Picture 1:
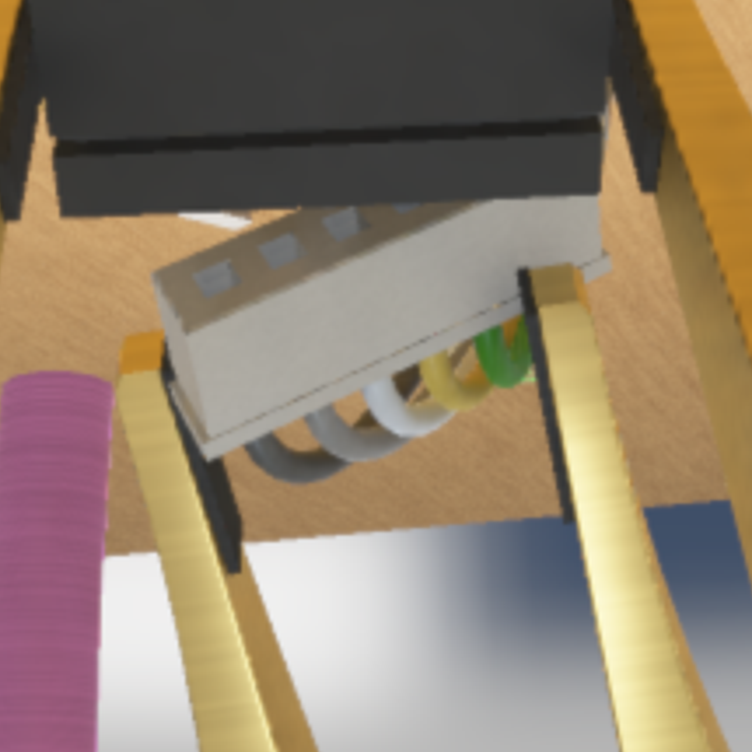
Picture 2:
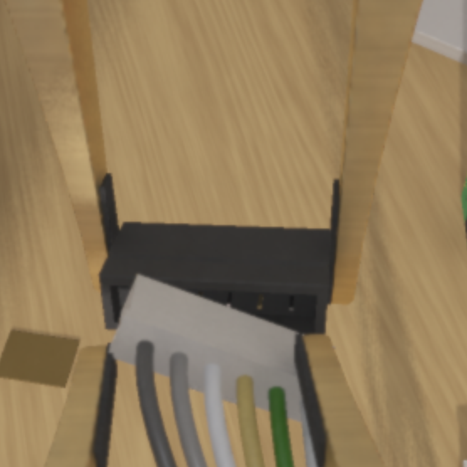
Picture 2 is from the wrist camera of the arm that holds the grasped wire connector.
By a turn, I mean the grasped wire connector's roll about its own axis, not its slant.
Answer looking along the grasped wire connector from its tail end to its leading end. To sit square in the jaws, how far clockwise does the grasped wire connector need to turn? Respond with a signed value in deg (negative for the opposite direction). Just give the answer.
-25

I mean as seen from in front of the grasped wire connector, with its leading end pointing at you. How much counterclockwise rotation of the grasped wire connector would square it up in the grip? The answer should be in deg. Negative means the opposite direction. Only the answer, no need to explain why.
-25

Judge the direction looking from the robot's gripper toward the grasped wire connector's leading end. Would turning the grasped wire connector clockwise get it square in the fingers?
no

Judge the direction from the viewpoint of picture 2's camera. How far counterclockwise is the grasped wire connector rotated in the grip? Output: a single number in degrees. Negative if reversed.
-25

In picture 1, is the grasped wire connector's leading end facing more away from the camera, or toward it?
toward
